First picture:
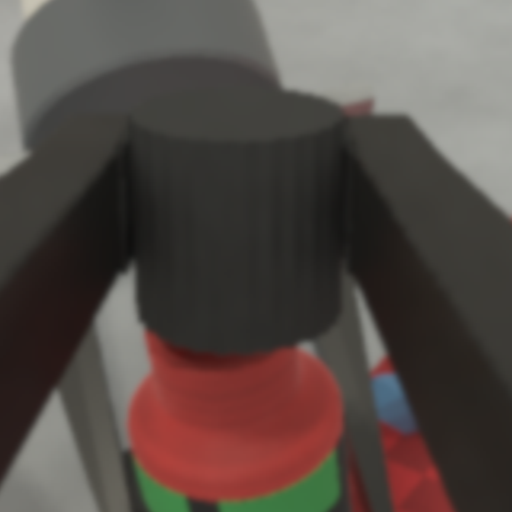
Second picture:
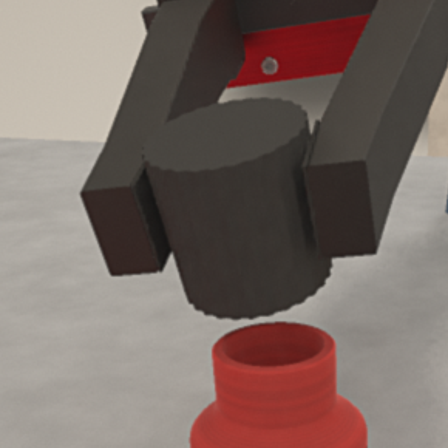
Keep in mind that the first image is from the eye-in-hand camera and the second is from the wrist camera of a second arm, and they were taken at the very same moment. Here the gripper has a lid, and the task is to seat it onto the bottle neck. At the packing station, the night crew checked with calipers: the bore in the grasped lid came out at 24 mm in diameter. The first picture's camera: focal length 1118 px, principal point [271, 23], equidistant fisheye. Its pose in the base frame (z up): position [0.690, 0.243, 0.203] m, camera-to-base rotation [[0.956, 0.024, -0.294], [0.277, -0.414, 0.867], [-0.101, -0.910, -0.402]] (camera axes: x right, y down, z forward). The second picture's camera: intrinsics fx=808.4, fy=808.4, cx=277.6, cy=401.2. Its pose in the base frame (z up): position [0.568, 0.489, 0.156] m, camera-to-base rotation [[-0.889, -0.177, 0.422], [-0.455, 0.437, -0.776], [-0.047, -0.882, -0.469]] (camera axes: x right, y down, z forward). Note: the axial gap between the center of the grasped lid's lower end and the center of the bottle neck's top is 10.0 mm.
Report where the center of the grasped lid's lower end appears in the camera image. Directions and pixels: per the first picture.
[238, 308]
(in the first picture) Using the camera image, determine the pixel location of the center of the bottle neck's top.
[218, 322]
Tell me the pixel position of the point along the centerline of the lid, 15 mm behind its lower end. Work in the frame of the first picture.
[237, 209]
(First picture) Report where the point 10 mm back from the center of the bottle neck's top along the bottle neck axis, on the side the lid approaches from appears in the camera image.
[210, 271]
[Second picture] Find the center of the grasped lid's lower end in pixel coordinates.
[258, 275]
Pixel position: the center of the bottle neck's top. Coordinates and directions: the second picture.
[273, 344]
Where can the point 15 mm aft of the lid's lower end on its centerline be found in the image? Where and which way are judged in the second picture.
[241, 205]
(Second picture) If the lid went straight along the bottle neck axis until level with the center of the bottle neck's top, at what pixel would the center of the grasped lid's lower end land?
[261, 324]
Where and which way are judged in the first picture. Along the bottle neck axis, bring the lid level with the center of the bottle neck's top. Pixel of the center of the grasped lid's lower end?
[246, 361]
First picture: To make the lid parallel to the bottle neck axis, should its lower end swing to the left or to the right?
right
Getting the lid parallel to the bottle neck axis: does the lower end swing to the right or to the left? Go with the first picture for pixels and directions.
right
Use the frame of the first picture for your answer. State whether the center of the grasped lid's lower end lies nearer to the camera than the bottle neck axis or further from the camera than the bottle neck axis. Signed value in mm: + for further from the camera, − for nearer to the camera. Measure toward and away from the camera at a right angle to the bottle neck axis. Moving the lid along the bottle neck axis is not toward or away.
-10.1
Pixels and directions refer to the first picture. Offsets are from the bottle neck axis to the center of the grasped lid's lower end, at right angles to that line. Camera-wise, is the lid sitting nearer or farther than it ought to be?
nearer
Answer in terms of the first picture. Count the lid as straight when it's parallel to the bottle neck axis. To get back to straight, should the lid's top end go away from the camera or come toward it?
Toward
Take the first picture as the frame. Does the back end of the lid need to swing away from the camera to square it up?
No
